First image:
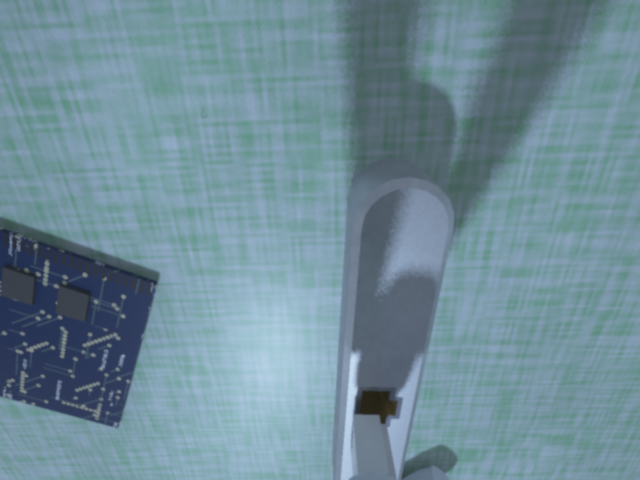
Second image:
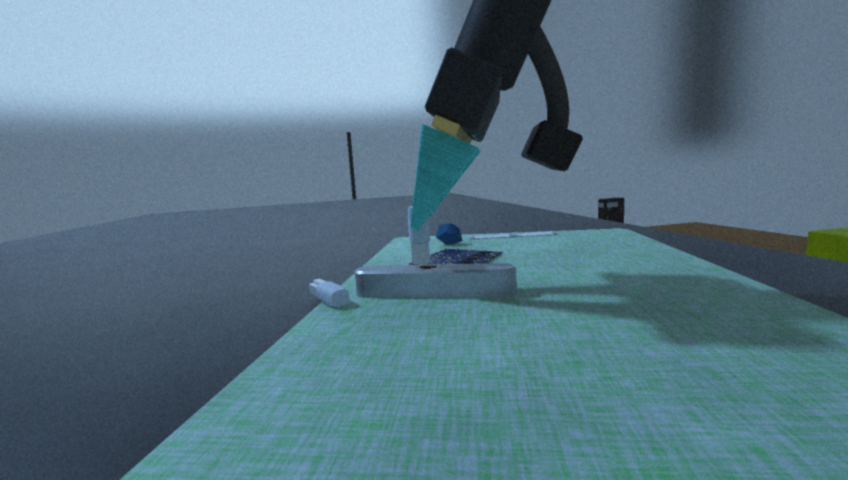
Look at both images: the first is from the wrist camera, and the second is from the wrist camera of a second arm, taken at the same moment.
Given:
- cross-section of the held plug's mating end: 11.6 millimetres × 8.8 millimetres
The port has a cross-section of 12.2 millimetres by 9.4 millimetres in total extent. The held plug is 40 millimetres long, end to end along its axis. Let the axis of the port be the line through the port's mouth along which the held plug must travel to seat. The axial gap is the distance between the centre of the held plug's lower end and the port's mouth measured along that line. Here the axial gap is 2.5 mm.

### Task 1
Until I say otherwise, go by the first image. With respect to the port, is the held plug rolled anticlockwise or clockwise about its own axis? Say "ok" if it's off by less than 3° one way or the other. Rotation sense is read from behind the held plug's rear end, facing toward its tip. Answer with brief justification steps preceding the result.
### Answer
Across its tip, its midline runs from (347, 429) to (381, 429)
Matched to the port, that would run from (347, 429) to (381, 430)
So it's rolled about 1° anticlockwise
Answer: ok

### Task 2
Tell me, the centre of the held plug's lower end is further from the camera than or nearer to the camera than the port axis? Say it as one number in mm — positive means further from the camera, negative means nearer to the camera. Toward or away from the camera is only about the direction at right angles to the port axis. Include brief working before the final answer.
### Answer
The first image: tip at (364, 429), port at (374, 407)
The second image: tip at (421, 262), port at (428, 266)
Let g be the gap along the axis, d the offset away from the first image's camera, and s the offset to the right in the first image
s ≈ -3.3 mm
In the first image it looks 4.8 mm out along the axis: 0.78 g + 0.63 d + 0.01 s = 4.8
In the second image it looks -4.6 mm across the axis (right is positive): -1.0 d - 0.01 s = -4.6
Solving: g = 2.5 mm, d = 4.6 mm
Answer: 4.6

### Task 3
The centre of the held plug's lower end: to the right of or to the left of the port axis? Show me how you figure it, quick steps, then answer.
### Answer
Tip at (364, 429), port at (374, 407)
Gap along the axis ≈ 2.5 mm
Pushed straight in, it lands at (363, 420)
Its miss has a component of 12.6 px to the left
Scale that way ≈ 3.85 px/mm
Offset = 12.6 / 3.85 = 3.3 mm
Answer: Left
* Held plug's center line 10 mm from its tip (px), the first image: (368, 468)
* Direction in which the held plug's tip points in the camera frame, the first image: [0.01, -0.44, 0.90]
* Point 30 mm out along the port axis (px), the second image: (425, 224)
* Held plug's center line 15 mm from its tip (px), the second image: (419, 241)
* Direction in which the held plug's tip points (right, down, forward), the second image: [0.06, 0.98, 0.17]
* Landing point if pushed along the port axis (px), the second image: (421, 266)
